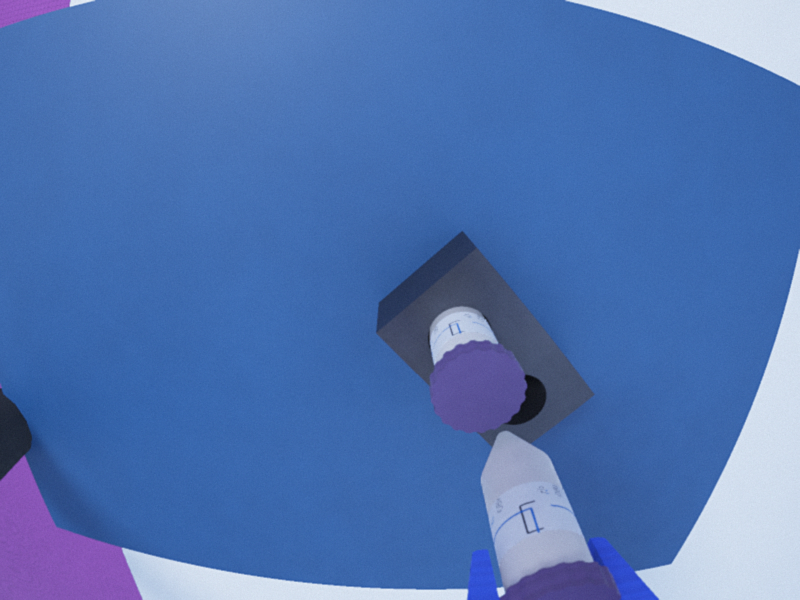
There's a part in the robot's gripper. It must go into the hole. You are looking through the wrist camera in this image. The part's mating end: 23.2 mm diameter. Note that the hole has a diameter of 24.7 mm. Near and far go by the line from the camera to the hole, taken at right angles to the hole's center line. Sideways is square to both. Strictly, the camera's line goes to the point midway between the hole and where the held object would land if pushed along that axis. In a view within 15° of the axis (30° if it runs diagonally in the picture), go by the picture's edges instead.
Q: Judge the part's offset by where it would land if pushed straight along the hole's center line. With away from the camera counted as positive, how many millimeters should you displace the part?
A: 7 mm
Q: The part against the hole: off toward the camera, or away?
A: toward the camera
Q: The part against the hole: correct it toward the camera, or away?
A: away
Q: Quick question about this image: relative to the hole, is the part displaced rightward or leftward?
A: It's displaced leftward.
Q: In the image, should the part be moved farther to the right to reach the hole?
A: Yes
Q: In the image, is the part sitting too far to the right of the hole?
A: No
